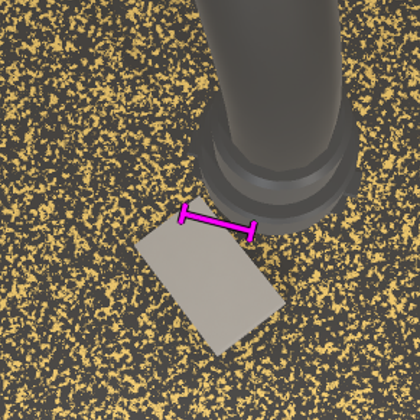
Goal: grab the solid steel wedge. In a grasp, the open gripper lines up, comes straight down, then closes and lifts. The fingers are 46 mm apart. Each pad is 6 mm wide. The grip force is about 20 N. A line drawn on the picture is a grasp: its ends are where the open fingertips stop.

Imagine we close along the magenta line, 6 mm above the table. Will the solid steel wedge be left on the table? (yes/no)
yes
